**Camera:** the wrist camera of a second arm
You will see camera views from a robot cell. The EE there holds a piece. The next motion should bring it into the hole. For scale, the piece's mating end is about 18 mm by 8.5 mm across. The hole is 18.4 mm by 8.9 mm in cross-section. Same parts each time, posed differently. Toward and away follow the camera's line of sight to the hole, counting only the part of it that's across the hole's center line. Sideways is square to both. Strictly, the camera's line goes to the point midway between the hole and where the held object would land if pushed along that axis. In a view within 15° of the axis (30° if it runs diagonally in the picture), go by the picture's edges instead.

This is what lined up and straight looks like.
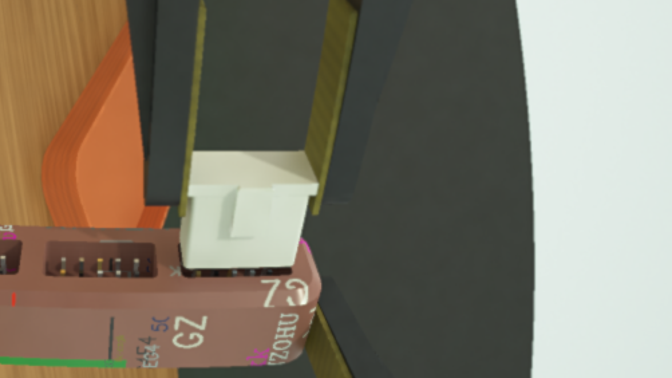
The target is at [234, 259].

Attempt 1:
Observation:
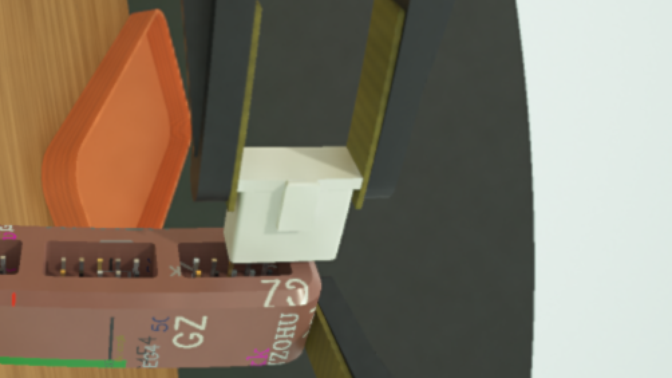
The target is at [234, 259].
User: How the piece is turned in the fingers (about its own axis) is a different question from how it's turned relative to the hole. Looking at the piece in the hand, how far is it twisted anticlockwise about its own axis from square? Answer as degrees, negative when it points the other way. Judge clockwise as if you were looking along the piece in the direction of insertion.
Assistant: 0
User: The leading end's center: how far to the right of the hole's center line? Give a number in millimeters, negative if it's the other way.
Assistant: 6.9
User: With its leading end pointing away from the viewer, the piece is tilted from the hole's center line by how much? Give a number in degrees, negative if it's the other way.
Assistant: 0
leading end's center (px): [278, 246]

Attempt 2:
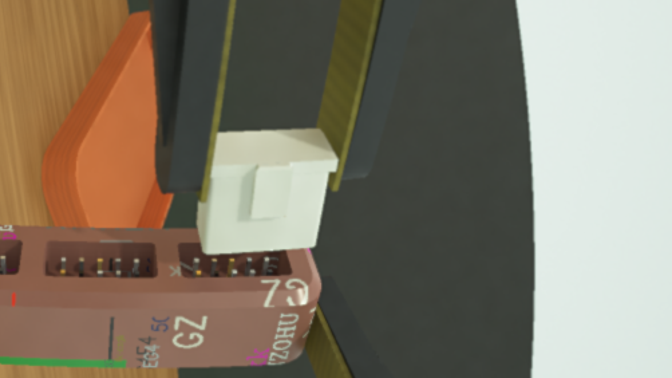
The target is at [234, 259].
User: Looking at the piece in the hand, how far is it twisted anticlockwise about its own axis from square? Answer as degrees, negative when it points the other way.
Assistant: -7
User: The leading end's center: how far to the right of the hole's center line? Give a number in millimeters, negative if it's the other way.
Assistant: 2.6
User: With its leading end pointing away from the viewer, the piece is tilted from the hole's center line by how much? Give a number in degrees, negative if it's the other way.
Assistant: 0
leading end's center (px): [255, 235]

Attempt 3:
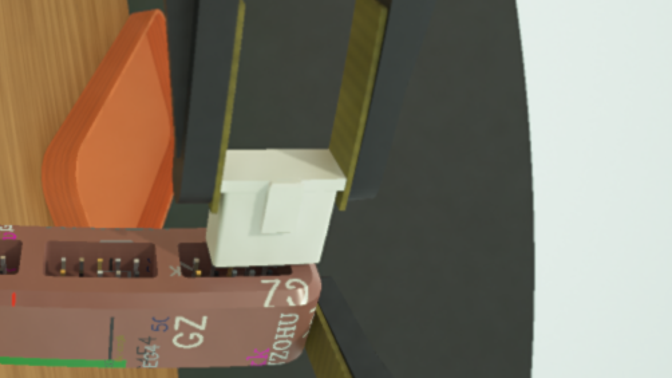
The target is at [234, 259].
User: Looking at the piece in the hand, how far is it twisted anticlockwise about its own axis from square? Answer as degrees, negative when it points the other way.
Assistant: 0
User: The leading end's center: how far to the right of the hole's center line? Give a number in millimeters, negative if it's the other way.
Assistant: 4.2
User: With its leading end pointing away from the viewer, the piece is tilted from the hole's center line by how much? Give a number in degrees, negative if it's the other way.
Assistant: -2
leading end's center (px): [261, 250]

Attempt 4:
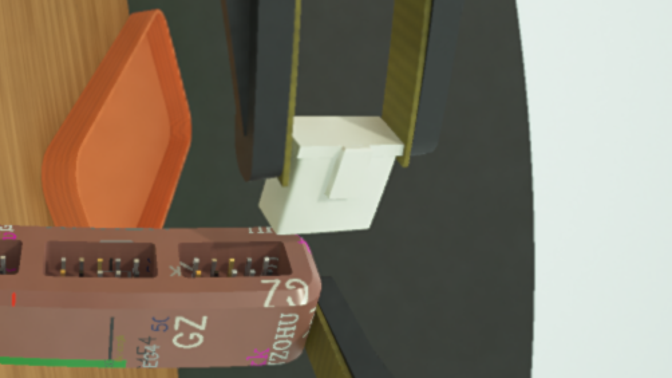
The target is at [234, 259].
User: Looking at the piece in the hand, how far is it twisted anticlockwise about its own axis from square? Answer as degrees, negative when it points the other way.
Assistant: 5
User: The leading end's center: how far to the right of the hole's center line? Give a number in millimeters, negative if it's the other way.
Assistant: 11.6
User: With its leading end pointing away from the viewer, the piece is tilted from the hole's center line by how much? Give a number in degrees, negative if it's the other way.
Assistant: -3
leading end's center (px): [314, 217]

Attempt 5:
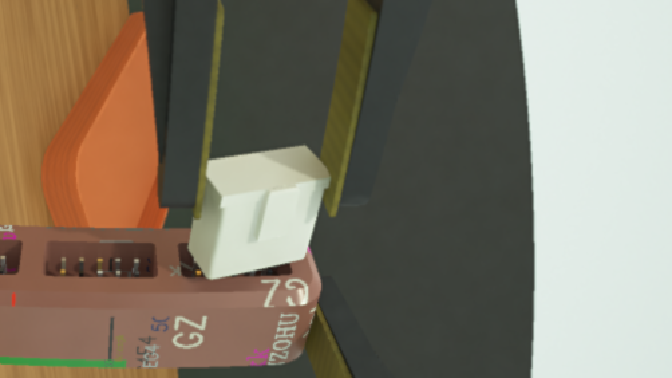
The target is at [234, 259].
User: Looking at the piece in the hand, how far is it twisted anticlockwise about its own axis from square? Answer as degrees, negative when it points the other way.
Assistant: 18
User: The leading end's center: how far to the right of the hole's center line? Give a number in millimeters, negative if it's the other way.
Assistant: 1.8
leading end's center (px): [246, 253]

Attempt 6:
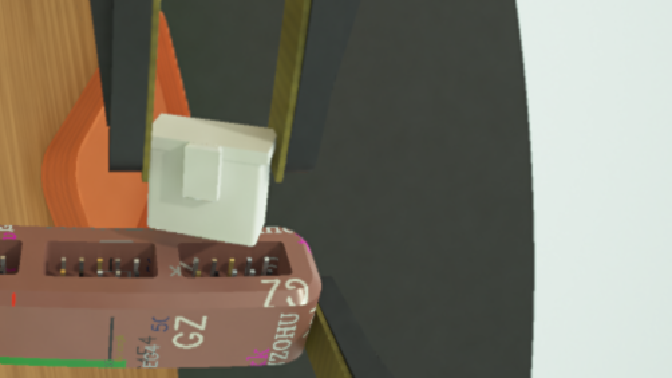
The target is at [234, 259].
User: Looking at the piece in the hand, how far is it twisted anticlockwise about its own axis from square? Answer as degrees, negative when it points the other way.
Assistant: -23
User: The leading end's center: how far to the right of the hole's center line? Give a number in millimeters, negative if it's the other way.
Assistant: -5.5
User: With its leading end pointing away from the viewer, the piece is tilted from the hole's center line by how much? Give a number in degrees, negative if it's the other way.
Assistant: -7
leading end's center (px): [206, 225]

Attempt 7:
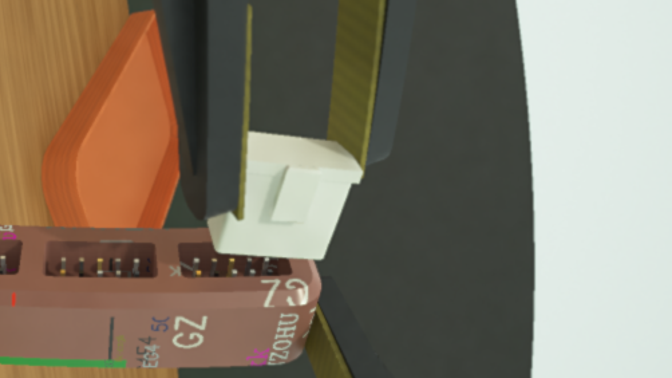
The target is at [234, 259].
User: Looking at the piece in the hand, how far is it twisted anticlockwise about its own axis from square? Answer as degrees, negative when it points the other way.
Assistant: -17
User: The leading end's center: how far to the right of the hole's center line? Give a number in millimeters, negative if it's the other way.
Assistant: 4.3
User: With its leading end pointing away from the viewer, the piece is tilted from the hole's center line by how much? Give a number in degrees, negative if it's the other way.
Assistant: -6
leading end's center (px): [264, 241]
